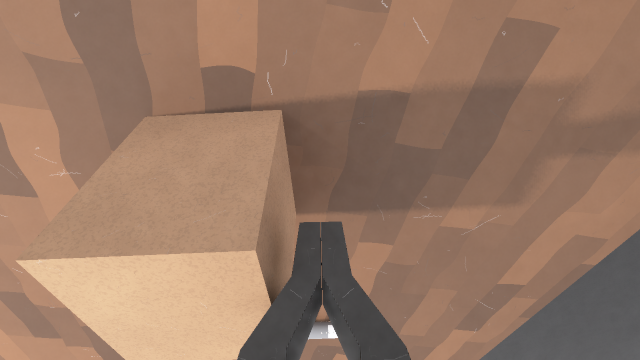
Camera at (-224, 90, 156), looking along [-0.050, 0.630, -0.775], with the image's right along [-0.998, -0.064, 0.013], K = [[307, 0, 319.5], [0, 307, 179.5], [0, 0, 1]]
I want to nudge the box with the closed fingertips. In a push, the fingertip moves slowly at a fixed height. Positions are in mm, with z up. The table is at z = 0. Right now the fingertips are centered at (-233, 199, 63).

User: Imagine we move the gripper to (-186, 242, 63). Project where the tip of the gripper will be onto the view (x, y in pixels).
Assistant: (228, 287)

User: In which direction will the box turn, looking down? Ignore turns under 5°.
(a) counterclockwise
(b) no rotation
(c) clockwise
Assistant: c
